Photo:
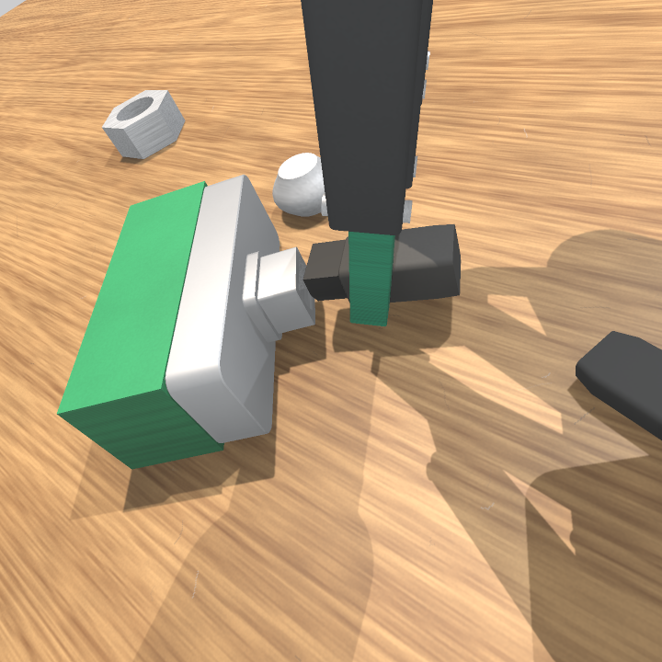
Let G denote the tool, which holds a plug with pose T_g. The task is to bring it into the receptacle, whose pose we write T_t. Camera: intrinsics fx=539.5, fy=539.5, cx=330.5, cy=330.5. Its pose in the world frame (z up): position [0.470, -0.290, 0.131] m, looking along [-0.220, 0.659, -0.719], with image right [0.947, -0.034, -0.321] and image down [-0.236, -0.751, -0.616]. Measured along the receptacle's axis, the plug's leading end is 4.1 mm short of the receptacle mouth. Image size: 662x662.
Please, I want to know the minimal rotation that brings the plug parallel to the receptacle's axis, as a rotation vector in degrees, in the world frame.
[0, -1, 12]
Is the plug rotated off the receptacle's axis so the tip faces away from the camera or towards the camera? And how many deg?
away, 9°
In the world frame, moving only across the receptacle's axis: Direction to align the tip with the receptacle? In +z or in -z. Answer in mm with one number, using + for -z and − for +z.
3.5
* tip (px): [314, 275]
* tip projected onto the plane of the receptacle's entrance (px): [301, 278]
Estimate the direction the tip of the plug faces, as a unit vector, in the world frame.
[-0.98, 0.21, 0.02]
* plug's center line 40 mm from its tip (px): [439, 261]
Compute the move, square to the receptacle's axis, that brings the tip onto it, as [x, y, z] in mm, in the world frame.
[0.0, 0.1, -3.5]
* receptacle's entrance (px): [305, 285]
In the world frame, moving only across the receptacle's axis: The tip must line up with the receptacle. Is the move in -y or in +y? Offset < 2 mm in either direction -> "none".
none
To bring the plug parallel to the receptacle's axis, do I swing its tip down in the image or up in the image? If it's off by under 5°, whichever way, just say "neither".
down
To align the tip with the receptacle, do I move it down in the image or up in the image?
down
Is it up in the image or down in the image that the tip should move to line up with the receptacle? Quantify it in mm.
down, 2.5 mm
